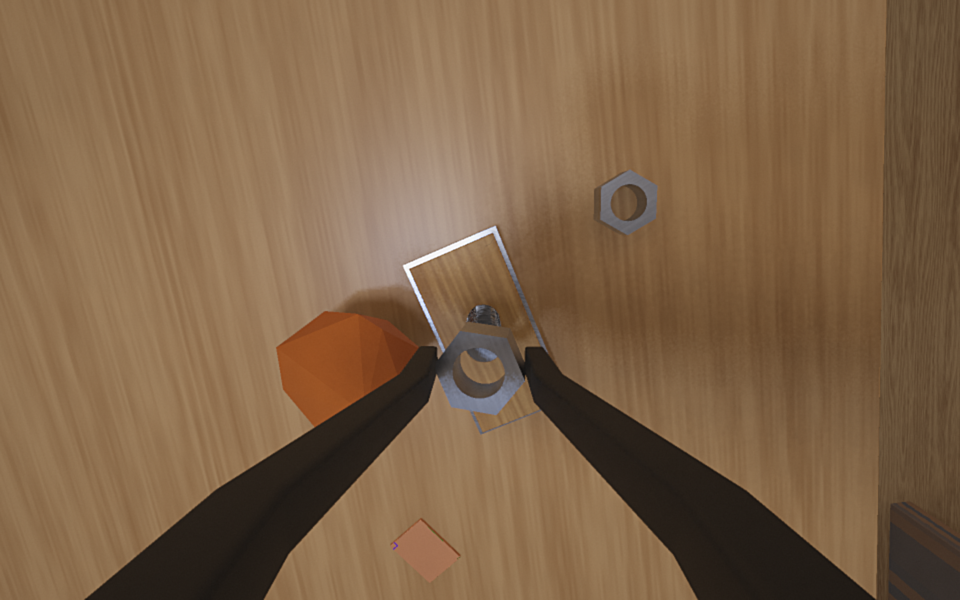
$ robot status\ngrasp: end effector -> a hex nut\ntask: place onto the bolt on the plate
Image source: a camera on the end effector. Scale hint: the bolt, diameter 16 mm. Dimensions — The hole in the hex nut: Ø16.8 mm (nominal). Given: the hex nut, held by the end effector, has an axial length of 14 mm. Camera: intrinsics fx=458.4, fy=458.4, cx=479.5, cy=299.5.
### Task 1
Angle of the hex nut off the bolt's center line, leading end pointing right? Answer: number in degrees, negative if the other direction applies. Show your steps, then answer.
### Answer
Leading end at (484, 360)
10 mm back along its center line: (480, 369)
If it were straight, that would be at (484, 369)
The difference has a component of 4.4 px left
At about 3.09 px/mm, that's 4.4 / 3.09 = 1.4 mm
Its tail end leans asin(1.4 / 10) = 8° that way, so its leading end points right
=> 8
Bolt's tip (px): (483, 344)
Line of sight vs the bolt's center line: 16 degrees
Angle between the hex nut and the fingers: 8 degrees
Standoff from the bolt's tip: 20.4 mm
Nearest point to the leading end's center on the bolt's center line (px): (484, 360)
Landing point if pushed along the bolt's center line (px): (483, 344)
